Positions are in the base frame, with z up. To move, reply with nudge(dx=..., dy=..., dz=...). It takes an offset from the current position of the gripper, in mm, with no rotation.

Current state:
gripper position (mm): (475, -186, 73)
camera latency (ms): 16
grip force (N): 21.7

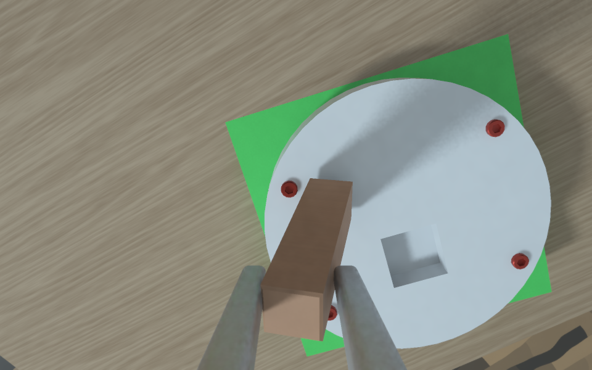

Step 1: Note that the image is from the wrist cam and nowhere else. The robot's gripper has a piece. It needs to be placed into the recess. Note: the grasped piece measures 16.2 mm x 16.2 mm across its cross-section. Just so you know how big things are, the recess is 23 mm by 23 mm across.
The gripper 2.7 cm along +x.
nudge(dx=27, dy=0, dz=0)
